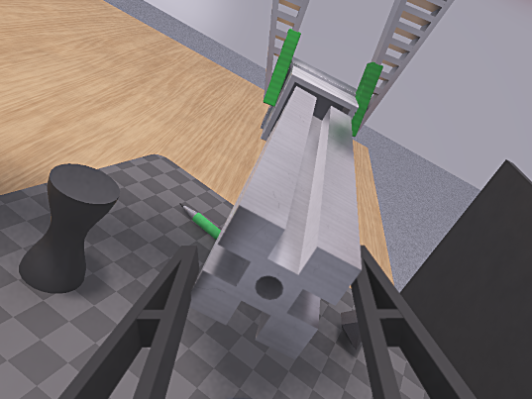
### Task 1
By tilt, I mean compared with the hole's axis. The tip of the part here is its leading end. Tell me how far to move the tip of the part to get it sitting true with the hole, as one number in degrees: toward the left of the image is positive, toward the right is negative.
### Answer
3°
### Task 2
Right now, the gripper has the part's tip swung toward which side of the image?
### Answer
Right
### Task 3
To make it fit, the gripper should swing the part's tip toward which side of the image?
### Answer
Left
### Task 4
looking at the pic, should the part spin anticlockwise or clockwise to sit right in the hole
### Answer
anticlockwise
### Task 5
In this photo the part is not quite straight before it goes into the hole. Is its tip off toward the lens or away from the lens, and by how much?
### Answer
Away from the lens, 2°
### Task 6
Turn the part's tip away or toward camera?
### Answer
toward
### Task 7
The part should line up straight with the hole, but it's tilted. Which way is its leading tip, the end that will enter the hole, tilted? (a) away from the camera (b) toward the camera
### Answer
a
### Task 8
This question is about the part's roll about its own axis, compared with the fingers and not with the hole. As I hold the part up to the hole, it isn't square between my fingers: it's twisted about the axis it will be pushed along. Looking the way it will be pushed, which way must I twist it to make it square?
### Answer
Counterclockwise
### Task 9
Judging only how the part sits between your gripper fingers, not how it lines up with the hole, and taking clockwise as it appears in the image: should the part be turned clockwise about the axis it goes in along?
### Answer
No
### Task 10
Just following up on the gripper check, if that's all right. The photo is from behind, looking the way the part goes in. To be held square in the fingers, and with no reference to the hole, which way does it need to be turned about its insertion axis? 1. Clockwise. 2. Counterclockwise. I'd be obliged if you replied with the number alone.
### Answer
2
